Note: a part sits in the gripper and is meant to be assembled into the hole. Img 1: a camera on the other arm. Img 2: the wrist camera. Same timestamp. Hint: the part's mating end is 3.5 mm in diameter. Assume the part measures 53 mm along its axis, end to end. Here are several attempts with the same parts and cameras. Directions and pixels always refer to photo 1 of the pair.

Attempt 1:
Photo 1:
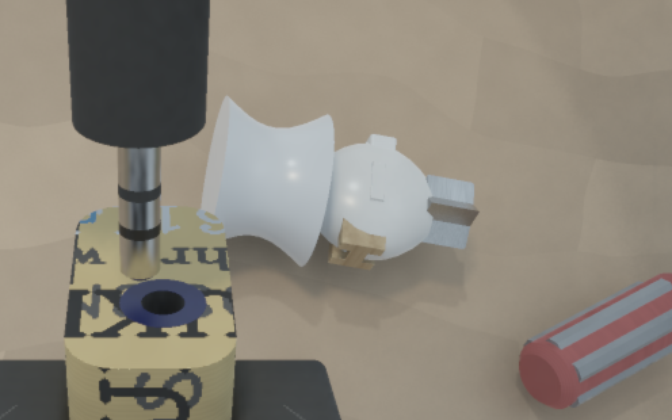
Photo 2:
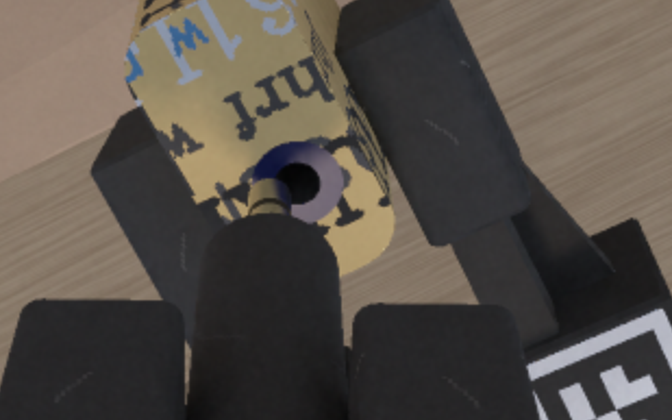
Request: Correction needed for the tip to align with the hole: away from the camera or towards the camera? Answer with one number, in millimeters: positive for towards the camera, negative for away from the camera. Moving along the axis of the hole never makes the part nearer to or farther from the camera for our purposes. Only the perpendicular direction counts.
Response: 1.1
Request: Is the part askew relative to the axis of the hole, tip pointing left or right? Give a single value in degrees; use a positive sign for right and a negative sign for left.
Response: 0.0
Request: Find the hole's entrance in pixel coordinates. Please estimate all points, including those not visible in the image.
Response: (163, 302)
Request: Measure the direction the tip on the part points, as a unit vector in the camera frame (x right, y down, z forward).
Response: [0.00, 0.77, 0.63]

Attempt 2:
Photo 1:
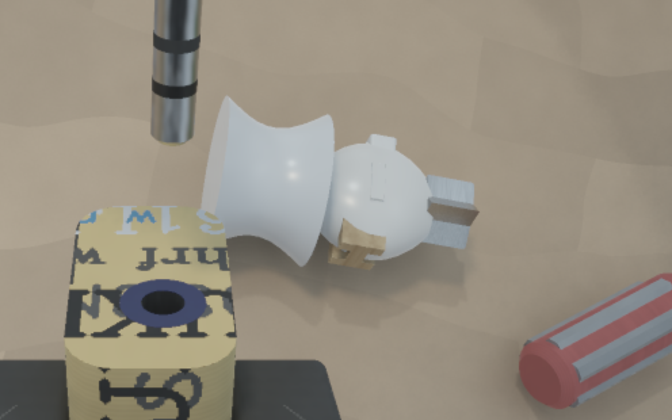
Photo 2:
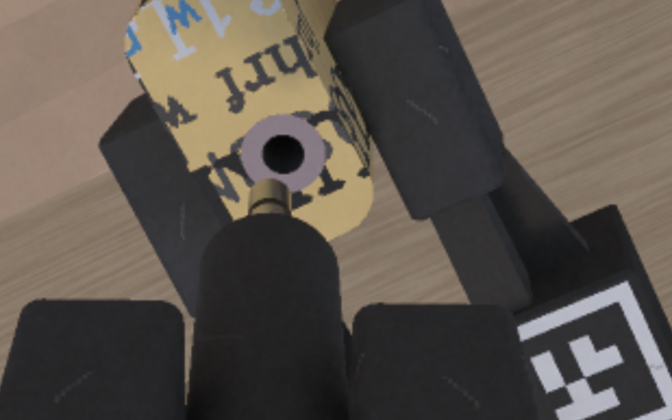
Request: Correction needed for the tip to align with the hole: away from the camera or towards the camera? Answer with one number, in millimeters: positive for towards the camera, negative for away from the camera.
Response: 2.2
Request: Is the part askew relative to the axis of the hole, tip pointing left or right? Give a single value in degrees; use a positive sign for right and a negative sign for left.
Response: -1.7
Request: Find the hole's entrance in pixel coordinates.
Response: (163, 302)
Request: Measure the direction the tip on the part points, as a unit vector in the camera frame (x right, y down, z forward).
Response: [-0.03, 0.75, 0.67]

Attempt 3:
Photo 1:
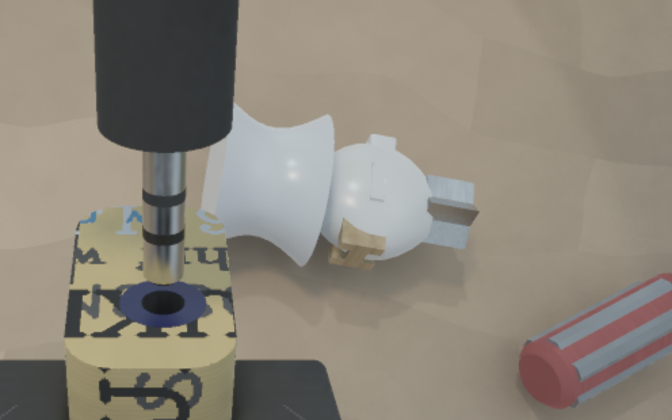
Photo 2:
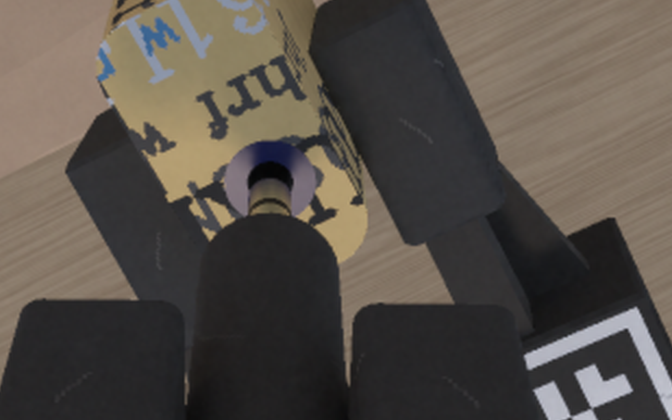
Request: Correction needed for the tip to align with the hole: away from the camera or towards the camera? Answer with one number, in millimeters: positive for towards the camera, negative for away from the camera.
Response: 0.0
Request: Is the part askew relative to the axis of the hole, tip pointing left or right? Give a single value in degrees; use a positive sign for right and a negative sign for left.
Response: 0.0
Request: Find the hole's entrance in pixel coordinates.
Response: (163, 302)
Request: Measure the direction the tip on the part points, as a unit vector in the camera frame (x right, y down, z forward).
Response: [0.00, 0.77, 0.63]

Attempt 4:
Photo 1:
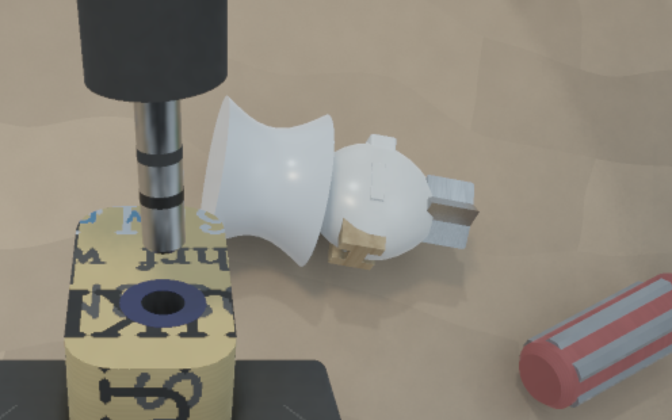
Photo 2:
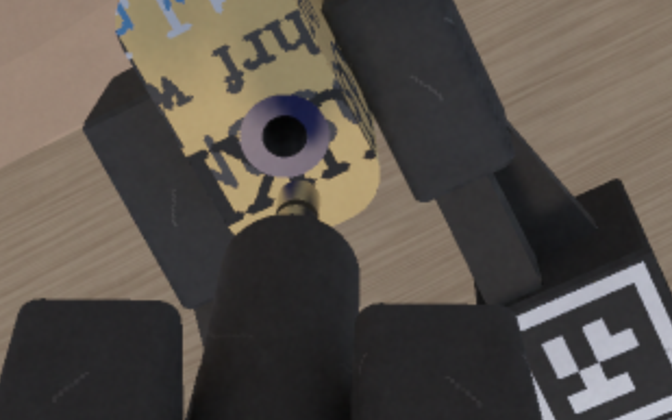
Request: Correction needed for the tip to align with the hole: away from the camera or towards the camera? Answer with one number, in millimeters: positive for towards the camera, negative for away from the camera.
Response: -2.6
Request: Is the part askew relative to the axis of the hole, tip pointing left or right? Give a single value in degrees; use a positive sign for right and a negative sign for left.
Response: 3.0
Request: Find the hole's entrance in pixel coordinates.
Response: (163, 302)
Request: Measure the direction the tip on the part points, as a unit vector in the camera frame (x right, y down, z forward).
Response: [0.05, 0.79, 0.61]

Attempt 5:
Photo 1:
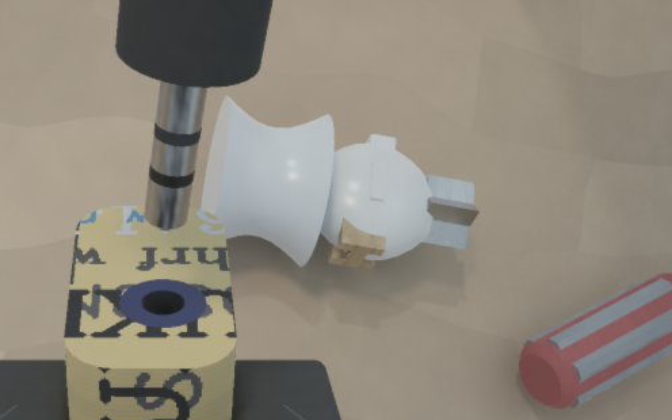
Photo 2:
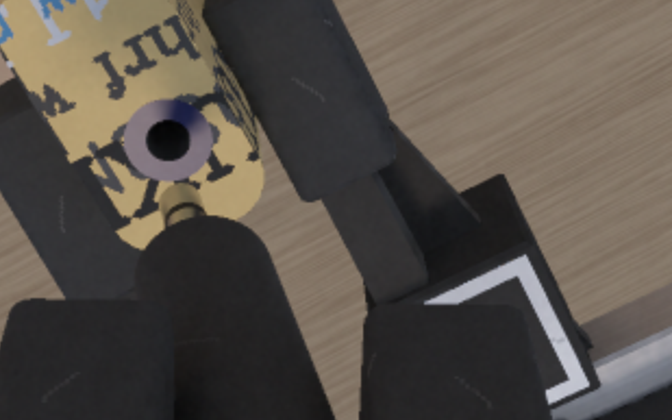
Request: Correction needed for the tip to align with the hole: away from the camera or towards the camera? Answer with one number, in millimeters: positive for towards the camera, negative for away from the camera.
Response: -1.7
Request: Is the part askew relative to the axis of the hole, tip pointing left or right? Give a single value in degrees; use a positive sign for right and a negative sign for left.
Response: -6.4
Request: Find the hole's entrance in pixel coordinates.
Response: (163, 302)
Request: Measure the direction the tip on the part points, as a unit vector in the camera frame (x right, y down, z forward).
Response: [-0.11, 0.73, 0.67]

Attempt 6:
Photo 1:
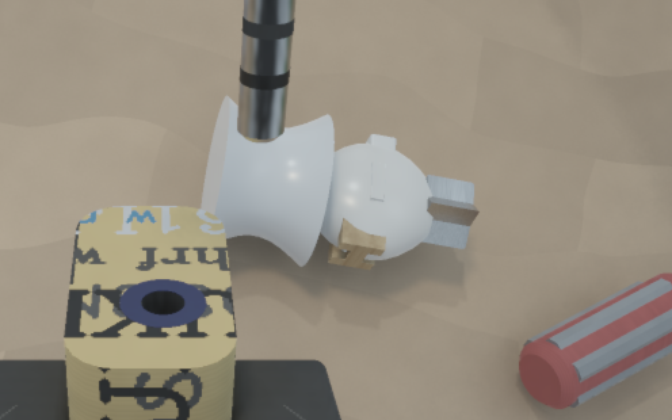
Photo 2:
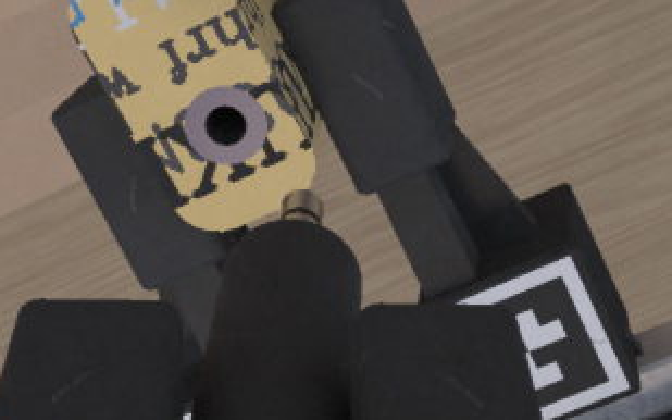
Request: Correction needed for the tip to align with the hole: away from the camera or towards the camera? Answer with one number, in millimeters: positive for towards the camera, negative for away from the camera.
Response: -3.3
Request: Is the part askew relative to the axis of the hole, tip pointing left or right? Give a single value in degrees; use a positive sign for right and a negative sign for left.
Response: 0.0
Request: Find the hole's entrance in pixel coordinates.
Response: (163, 302)
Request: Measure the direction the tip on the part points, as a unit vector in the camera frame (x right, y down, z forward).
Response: [0.00, 0.77, 0.63]
